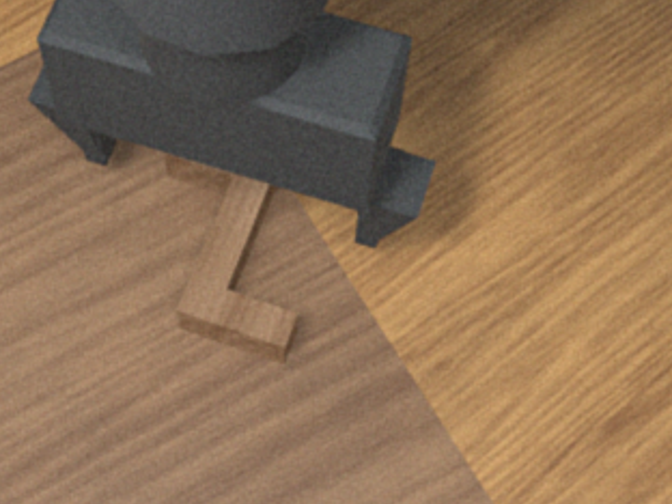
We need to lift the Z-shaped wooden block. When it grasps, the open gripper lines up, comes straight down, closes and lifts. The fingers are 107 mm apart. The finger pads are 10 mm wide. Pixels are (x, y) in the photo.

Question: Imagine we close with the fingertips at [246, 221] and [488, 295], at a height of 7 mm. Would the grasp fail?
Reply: Yes
